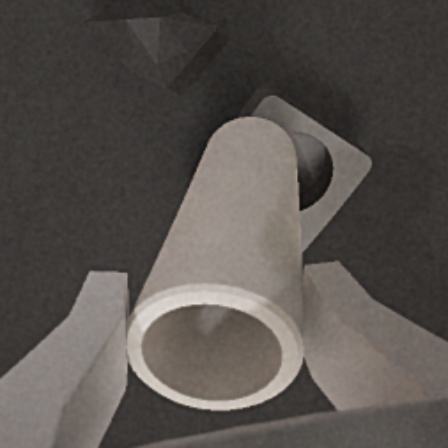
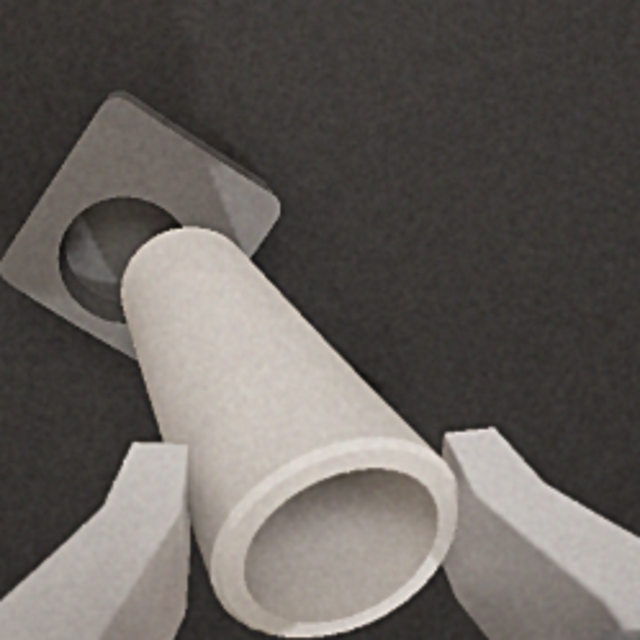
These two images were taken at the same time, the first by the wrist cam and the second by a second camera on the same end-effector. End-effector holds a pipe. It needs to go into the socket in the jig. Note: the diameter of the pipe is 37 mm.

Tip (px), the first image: (250, 160)
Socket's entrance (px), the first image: (289, 173)
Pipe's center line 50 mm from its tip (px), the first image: (240, 216)
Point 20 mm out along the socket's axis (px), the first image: (296, 193)
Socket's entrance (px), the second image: (125, 262)
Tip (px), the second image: (188, 291)
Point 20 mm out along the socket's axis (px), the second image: (123, 286)
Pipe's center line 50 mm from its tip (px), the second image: (231, 366)
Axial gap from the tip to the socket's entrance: 3.6 mm
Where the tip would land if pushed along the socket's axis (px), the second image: (187, 287)
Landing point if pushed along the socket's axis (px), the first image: (249, 157)
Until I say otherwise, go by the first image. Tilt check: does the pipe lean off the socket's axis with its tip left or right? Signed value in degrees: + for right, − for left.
7.3
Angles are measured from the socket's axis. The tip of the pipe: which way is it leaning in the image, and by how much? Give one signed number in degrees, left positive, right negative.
-7.3°
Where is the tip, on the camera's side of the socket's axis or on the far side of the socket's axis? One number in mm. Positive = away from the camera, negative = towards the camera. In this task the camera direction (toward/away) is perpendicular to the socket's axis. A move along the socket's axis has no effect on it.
-12.6
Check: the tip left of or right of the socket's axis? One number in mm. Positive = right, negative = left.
-13.8
